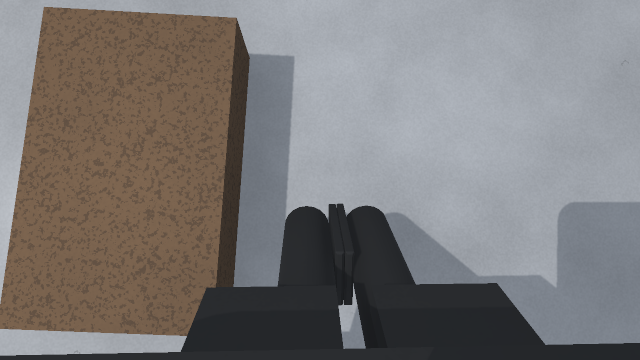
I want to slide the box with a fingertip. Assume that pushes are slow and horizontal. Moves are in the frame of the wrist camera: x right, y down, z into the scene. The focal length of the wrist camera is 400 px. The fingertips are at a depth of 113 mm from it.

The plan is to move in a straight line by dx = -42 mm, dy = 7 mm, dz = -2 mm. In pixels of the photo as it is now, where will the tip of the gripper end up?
(182, 250)

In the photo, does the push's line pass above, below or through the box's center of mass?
Below it

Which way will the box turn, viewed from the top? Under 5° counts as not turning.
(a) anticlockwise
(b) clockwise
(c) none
b
